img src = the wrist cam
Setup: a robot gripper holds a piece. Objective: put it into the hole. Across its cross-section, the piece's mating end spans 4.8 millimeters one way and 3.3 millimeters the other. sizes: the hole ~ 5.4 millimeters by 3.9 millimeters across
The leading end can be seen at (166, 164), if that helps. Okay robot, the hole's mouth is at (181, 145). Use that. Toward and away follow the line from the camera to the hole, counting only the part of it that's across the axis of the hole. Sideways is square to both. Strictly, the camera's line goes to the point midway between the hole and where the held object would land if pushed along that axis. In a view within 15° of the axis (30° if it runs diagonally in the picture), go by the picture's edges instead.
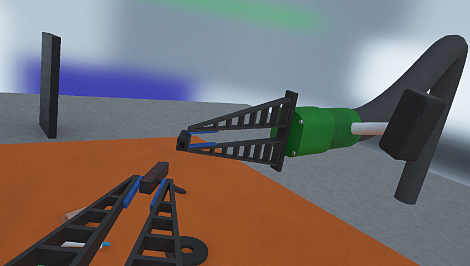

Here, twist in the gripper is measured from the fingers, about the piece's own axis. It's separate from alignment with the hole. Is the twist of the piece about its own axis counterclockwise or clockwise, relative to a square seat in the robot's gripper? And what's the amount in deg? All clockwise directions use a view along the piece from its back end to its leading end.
Can't tell exactly from this view: probably between 13 deg clockwise and 30 deg counterclockwise. A closer look or another angle would help.
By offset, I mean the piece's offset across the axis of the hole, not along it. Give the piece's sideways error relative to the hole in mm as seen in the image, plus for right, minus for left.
-4.1 mm
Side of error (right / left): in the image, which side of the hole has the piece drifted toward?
Left
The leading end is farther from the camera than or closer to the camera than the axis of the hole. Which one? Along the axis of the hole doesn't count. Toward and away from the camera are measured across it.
Closer
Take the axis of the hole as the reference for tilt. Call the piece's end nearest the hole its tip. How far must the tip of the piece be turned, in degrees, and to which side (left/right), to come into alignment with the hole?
8 degrees, left
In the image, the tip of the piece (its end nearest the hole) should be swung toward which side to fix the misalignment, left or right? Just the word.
left
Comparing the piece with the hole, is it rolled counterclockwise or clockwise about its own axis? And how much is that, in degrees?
Hard to tell from this view: probably between 28 deg clockwise and 15 deg counterclockwise. A closer look or another angle would help.
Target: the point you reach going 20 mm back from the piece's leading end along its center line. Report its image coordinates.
(154, 177)
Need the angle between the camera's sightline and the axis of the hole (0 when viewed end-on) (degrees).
23
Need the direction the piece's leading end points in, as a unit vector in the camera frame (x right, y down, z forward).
[0.15, -0.29, 0.95]
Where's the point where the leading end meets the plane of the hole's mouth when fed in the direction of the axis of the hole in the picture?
(178, 140)
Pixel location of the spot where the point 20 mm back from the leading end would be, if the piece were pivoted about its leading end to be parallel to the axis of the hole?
(158, 178)
